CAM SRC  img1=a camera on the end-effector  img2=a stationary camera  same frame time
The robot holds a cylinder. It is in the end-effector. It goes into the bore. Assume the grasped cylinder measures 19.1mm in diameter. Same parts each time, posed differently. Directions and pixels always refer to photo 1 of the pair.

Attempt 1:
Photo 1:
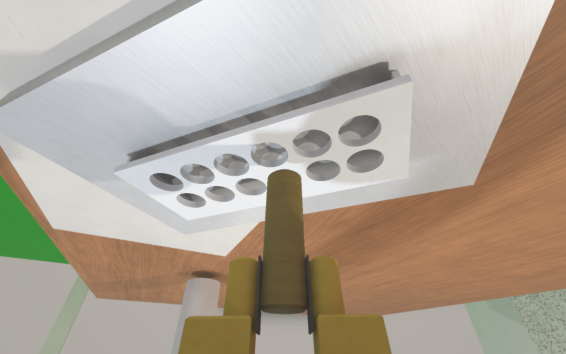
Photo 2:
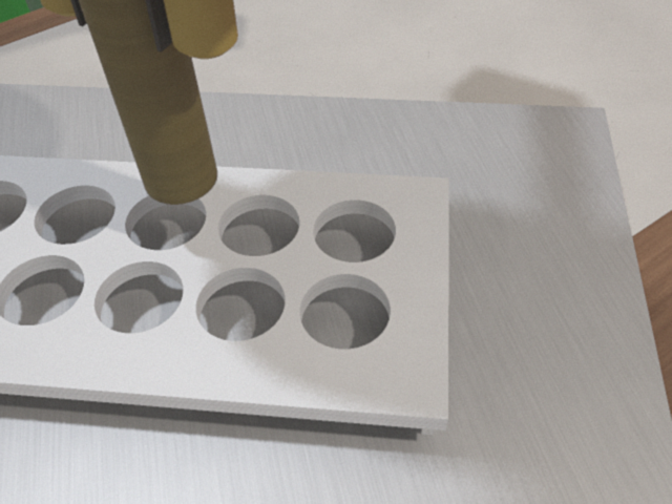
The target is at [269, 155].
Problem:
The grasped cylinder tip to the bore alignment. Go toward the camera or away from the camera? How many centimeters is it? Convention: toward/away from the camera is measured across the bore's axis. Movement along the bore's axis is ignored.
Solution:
away, 0.16 cm
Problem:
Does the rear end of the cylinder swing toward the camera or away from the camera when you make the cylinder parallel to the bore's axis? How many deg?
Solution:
0 degrees
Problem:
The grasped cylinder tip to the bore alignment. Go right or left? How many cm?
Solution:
left, 0.92 cm
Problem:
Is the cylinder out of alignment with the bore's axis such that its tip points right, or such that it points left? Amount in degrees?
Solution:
0 degrees
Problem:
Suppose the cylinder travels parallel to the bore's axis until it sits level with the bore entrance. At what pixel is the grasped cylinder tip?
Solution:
[284, 154]

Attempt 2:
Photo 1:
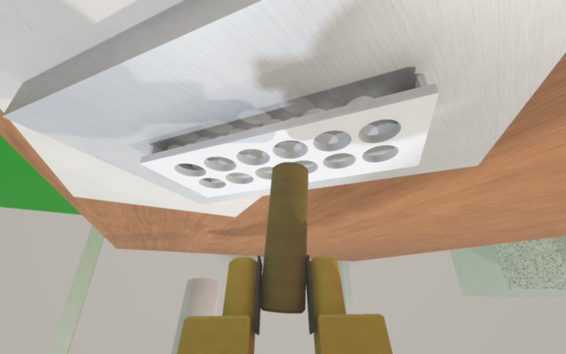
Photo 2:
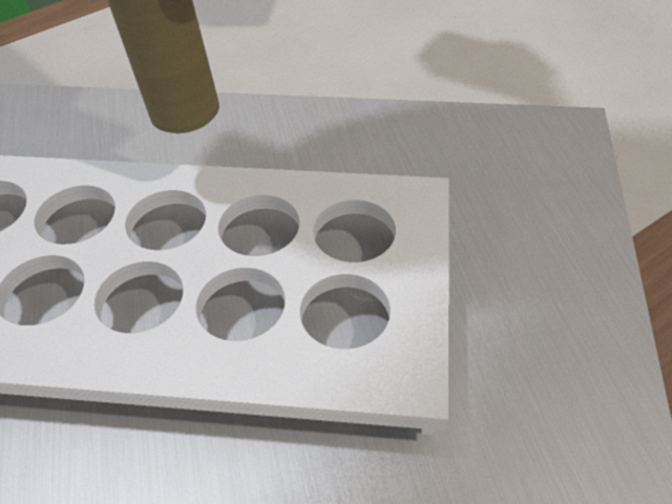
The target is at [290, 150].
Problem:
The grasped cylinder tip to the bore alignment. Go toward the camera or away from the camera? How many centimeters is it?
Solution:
away, 1.90 cm
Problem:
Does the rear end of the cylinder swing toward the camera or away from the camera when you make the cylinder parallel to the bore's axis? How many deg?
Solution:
away, 1 degree
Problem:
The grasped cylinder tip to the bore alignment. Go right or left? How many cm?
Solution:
right, 0.01 cm
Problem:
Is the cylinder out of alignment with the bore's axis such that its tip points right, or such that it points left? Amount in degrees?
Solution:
right, 4 degrees
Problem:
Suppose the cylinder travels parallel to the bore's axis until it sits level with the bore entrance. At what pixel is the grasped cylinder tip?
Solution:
[289, 132]

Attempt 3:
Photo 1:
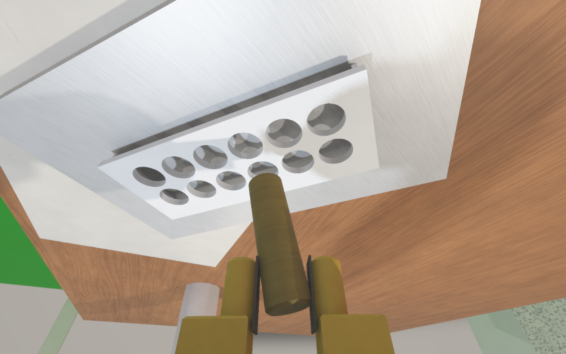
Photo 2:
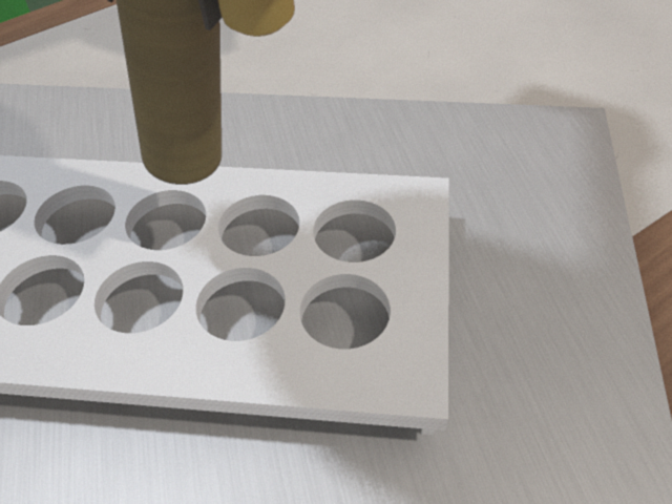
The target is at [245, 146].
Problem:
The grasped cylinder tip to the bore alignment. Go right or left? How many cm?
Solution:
left, 1.38 cm
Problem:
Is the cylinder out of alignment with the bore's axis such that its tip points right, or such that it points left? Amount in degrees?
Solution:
left, 11 degrees
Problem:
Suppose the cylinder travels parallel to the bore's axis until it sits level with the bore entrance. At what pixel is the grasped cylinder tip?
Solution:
[266, 147]

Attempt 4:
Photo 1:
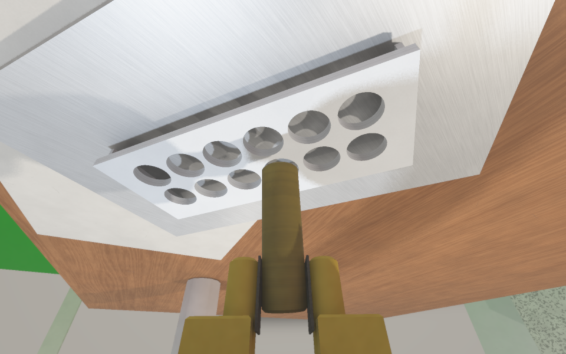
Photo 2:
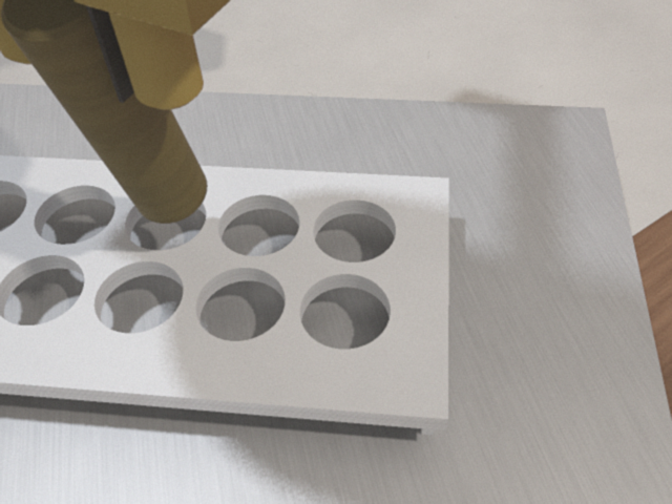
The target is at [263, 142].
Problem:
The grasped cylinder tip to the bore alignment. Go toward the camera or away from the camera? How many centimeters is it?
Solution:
toward, 0.25 cm
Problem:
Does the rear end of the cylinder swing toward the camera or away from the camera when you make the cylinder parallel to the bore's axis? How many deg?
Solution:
toward, 13 degrees
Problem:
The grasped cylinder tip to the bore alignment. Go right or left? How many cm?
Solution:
left, 0.92 cm
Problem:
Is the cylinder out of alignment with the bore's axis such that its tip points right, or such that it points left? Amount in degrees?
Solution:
left, 2 degrees
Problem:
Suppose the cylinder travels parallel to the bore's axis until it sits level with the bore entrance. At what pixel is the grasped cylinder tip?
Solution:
[279, 146]

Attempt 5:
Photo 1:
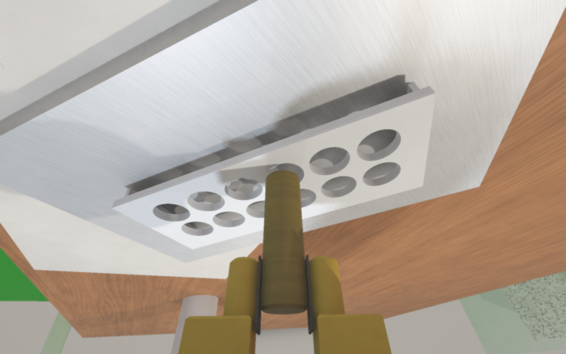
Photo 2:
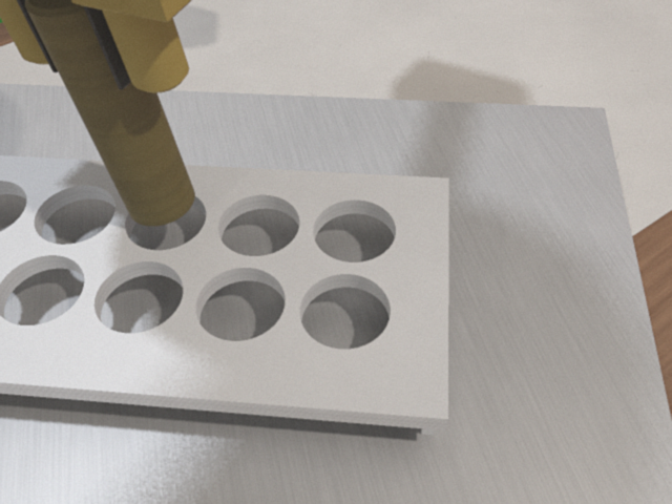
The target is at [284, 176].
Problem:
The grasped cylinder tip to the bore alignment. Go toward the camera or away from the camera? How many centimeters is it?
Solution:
away, 0.21 cm
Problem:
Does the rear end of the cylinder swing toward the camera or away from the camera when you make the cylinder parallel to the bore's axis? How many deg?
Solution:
toward, 1 degree
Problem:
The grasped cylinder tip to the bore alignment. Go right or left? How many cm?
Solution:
right, 0.14 cm
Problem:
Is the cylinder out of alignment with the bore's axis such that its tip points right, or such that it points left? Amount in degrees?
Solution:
right, 5 degrees
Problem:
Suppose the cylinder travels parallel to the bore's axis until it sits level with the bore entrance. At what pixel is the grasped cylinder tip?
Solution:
[282, 174]

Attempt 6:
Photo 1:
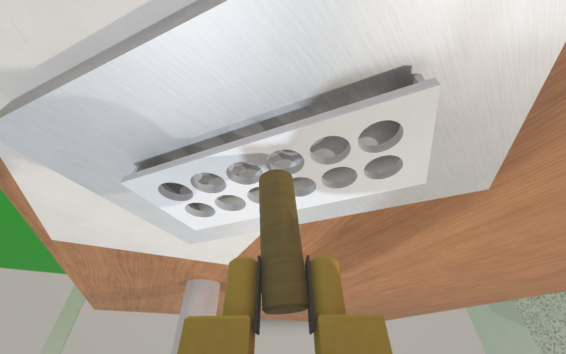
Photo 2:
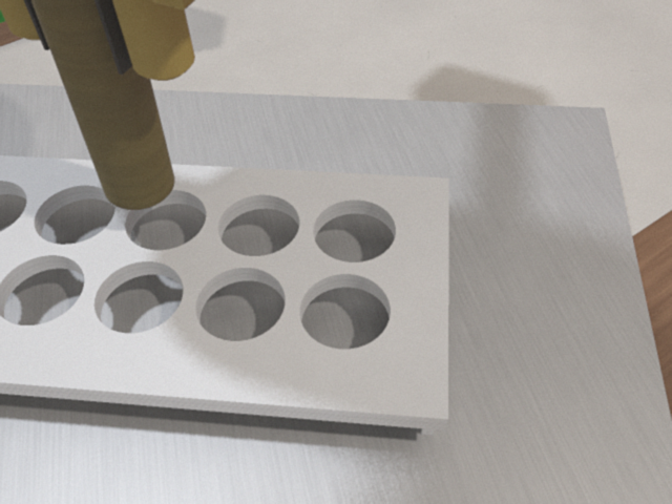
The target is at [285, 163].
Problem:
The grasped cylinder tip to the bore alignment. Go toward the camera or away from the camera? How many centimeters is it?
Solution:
toward, 0.03 cm
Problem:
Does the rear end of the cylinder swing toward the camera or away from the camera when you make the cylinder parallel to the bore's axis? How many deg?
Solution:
toward, 1 degree
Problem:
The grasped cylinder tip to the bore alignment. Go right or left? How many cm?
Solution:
right, 0.54 cm
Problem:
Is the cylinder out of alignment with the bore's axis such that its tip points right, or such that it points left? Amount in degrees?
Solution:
left, 4 degrees
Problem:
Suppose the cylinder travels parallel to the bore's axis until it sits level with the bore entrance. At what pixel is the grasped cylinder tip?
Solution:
[275, 163]
